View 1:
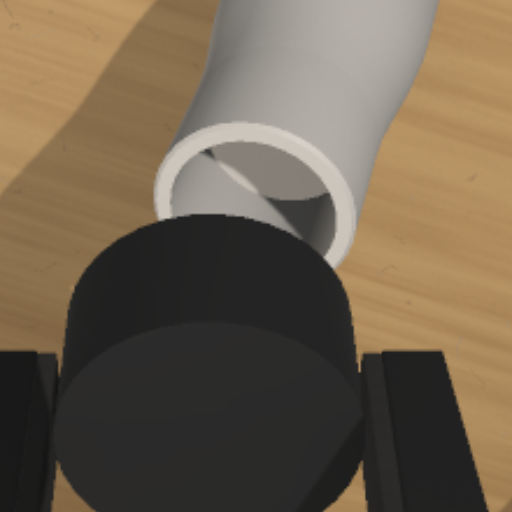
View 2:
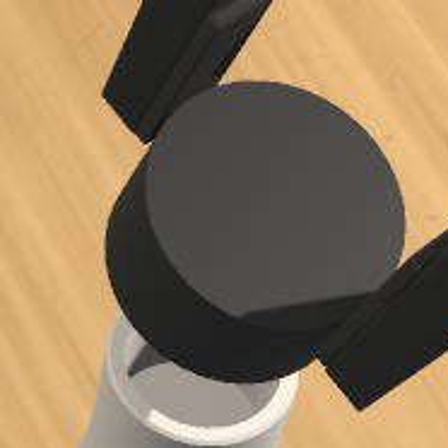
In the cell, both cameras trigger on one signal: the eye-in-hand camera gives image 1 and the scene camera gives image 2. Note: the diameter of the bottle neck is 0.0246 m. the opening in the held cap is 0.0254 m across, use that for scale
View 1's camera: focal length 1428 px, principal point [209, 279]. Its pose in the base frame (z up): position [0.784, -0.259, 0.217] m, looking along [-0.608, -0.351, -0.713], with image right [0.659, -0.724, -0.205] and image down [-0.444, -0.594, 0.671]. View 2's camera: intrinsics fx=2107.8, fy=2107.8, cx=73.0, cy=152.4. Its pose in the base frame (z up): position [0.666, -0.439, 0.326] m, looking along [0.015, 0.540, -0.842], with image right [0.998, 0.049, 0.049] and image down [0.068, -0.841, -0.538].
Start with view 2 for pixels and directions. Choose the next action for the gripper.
Swing the held cap's back end 11° left and 7° to the far side, pivoting on its leading end. Then slide it straight on.
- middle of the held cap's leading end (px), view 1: [209, 328]
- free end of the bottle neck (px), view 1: [252, 213]
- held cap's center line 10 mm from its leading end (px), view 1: [209, 391]
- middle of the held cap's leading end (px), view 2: [228, 262]
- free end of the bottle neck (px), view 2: [203, 357]
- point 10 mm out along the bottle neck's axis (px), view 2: [215, 315]
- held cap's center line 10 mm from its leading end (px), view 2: [256, 228]
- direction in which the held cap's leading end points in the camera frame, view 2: [-0.25, 0.43, 0.87]
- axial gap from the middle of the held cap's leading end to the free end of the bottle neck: 21.4 mm
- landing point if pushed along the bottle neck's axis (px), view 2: [202, 357]
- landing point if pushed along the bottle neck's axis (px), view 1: [252, 214]
